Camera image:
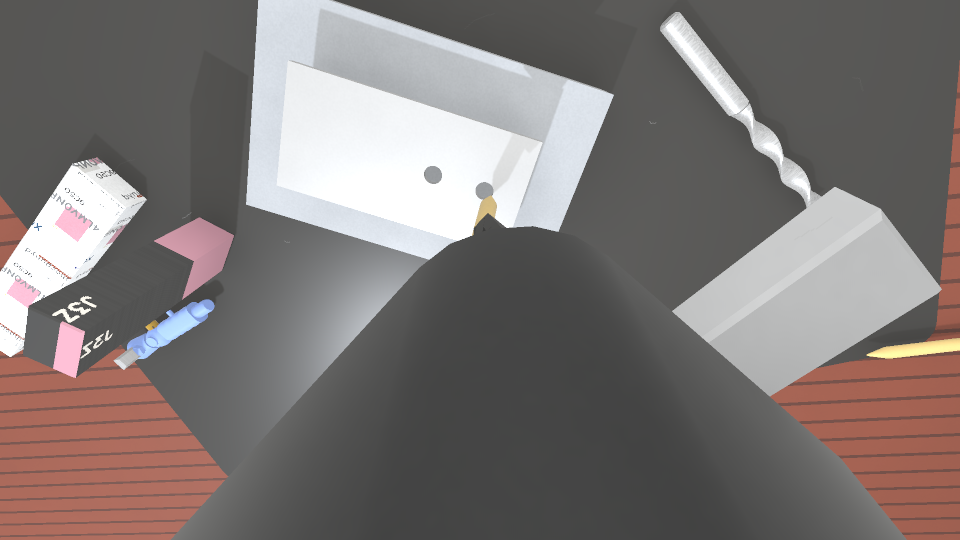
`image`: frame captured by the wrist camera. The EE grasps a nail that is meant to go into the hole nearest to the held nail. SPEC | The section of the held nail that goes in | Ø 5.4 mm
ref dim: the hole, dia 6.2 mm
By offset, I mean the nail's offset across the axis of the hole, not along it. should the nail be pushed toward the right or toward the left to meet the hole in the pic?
toward the left
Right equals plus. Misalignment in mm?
2.5 mm
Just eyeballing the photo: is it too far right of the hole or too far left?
It's too far right.
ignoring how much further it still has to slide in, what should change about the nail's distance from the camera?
make it closer
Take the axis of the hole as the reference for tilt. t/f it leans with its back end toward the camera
false
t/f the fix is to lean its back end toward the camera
true
